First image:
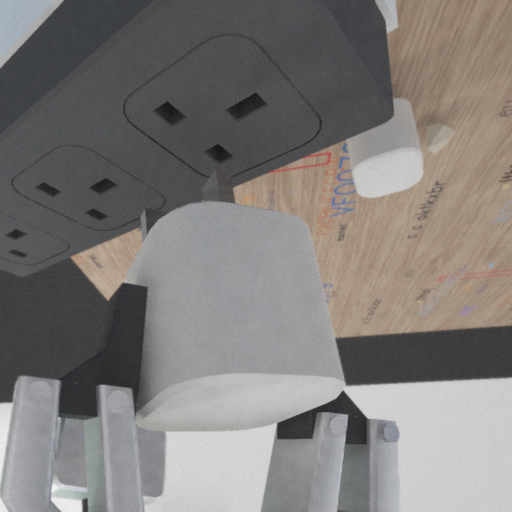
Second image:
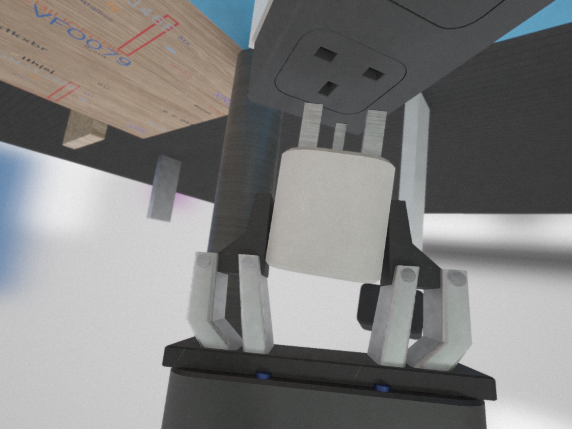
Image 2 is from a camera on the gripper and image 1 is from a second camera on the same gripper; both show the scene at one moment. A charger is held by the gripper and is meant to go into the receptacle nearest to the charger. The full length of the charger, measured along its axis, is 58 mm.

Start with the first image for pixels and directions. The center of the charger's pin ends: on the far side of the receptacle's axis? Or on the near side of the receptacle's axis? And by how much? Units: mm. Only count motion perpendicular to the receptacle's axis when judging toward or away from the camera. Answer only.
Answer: 3.6 mm to the far side

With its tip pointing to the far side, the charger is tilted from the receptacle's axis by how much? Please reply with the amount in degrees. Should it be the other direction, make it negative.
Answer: 6

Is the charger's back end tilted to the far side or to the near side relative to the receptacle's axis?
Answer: Near side

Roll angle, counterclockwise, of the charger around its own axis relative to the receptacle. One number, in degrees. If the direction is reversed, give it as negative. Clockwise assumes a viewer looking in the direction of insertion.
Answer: 27

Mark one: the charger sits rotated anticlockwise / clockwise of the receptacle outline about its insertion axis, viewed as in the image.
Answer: anticlockwise
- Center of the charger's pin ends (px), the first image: (203, 197)
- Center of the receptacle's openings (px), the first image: (222, 120)
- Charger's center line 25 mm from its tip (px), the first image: (214, 279)
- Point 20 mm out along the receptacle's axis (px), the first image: (221, 185)
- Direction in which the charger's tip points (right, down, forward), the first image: [-0.07, -0.92, 0.39]
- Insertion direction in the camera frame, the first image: [0.06, -0.96, 0.27]
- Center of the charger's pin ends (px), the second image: (342, 118)
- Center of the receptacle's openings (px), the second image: (337, 79)
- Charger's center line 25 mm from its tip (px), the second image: (333, 182)
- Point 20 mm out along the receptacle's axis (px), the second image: (334, 122)
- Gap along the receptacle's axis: 21.2 mm
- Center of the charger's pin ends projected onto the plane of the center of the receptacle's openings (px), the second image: (344, 71)
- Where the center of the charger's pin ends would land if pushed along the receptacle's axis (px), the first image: (206, 130)

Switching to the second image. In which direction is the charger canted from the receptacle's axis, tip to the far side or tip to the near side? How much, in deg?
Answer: 9 degrees to the near side
